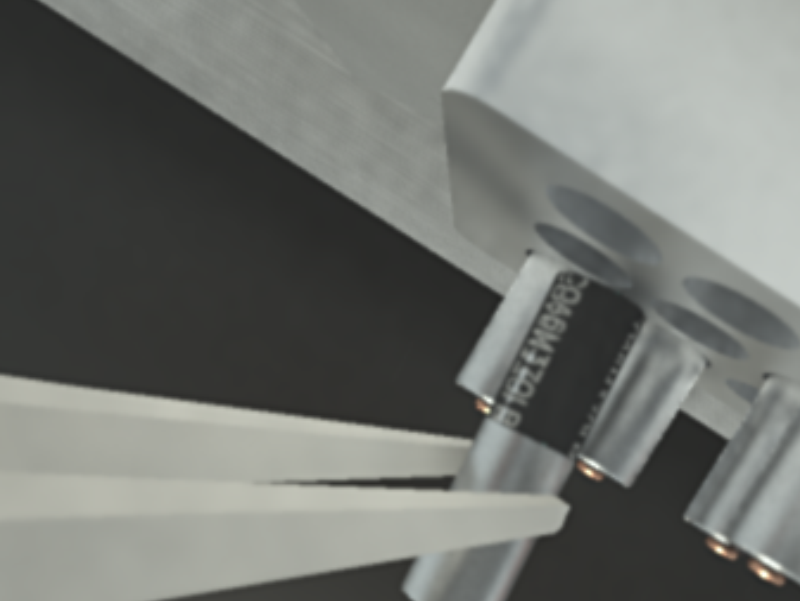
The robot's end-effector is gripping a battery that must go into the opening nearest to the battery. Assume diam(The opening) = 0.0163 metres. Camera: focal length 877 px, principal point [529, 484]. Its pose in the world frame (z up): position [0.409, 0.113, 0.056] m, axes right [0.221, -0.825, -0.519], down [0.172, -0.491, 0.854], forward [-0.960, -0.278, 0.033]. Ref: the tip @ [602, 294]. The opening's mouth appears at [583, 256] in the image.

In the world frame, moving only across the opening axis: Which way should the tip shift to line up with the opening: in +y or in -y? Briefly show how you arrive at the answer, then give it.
Move right ≈ -5.1 mm, along [0.22, -0.98, 0.00]
Move away from the camera ≈ 0.9 mm, along [-0.98, -0.22, 0.00]
y: -5.1 × -0.98 + 0.9 × -0.22 = 4.8 mm
Answer: +y

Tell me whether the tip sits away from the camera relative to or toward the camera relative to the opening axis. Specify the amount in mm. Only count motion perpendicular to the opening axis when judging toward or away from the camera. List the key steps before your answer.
Tip at [602, 294], opening at [583, 256]
Gap along the axis ≈ 3.3 mm
Pushed straight in, it lands at [614, 274]
Its miss has a component of 1.3 px toward the camera
Scale that way ≈ 1.56 px/mm
Offset = 1.3 / 1.56 = 0.8 mm
Answer: Toward, 0.8 mm

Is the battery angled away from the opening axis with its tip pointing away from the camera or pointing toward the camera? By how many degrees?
0 deg

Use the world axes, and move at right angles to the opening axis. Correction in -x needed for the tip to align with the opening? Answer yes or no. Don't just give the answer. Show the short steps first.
Move right ≈ -5.1 mm, along [0.22, -0.98, 0.00]
Move away from the camera ≈ 0.9 mm, along [-0.98, -0.22, 0.00]
x: -5.1 × 0.22 + 0.9 × -0.98 = -2.0 mm
Answer: Yes

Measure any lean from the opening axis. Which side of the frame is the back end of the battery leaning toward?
Right

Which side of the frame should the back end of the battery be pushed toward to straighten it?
Left

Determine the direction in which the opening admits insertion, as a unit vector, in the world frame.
[0.00, 0.00, -1.00]

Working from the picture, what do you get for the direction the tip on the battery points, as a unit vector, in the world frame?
[-0.03, 0.08, -1.00]

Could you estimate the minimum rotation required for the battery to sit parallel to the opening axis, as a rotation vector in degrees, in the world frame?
[-5, -1, 0]

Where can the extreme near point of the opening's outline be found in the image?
[589, 243]

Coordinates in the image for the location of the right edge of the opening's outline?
[631, 286]

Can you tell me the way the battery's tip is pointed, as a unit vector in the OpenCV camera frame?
[0.45, -0.89, -0.03]

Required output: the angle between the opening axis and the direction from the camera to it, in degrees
78 deg

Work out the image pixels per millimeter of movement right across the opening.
7.1
